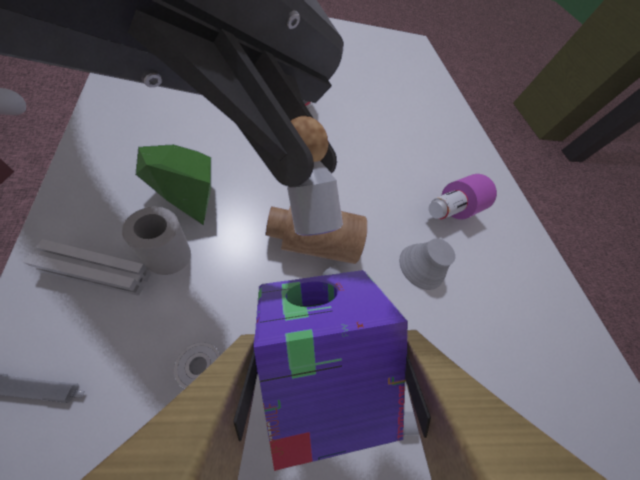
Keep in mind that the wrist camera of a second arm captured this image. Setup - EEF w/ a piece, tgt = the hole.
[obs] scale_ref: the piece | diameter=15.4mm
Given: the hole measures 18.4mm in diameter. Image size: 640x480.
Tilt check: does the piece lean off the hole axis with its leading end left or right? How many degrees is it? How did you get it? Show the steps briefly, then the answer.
Leading end at (319, 229)
30 mm back along its center line: (302, 129)
If it were straight, that would be at (312, 127)
The difference has a component of 9.7 px left
At about 3.47 px/mm, that's 9.7 / 3.47 = 2.8 mm
Its rear end leans asin(2.8 / 30) = 5° that way, so its leading end points right
So: 5° right

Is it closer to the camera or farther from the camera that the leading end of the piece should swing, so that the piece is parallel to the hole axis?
Farther

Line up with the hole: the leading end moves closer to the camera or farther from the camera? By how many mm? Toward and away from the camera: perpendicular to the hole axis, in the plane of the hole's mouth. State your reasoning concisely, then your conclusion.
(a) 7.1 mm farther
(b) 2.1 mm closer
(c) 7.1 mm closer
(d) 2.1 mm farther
Leading end at (319, 229), hole at (311, 293)
Gap along the axis ≈ 23.7 mm
Pushed straight in, it lands at (323, 295)
Its miss has a component of 2.9 px closer to the camera
Scale that way ≈ 1.41 px/mm
Offset = 2.9 / 1.41 = 2.1 mm
So: d

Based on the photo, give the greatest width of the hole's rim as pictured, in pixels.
52

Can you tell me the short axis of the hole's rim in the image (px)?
25

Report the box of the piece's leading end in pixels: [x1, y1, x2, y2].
[296, 223, 341, 235]

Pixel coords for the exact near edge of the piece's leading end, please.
(320, 234)

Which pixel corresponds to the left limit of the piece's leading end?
(296, 232)

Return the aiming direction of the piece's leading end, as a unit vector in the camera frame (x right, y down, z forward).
[0.16, 0.95, 0.25]

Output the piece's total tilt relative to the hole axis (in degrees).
6
